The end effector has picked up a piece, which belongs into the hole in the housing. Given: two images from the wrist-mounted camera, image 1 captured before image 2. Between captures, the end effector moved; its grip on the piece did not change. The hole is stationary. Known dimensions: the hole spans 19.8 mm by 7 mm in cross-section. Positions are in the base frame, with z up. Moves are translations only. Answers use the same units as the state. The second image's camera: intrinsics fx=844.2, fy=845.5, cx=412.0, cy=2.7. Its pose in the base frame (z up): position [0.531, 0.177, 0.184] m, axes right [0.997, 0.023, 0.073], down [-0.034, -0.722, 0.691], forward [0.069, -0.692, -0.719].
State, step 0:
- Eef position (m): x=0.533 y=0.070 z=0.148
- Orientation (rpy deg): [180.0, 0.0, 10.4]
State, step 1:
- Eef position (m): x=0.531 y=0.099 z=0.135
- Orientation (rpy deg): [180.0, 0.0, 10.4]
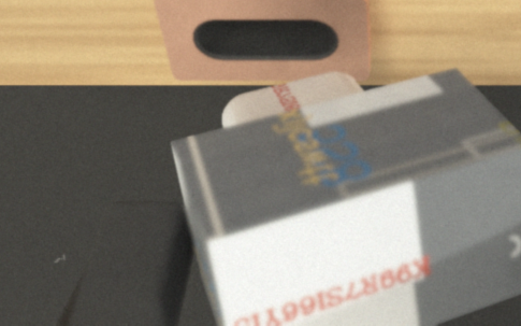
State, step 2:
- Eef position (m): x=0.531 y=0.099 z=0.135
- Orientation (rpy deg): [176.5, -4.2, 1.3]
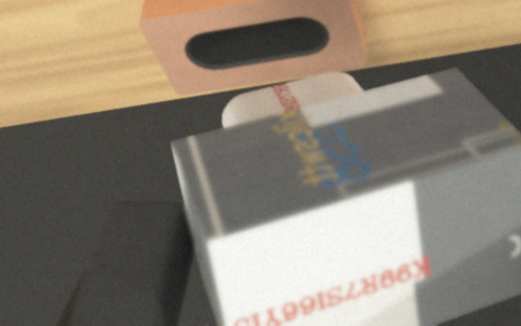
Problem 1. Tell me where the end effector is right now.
x=0.531 y=0.099 z=0.135

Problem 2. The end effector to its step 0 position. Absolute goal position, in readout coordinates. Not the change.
x=0.533 y=0.070 z=0.148

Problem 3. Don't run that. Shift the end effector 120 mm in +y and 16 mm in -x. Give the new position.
x=0.515 y=0.219 z=0.135

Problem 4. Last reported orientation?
[176.5, -4.2, 1.3]
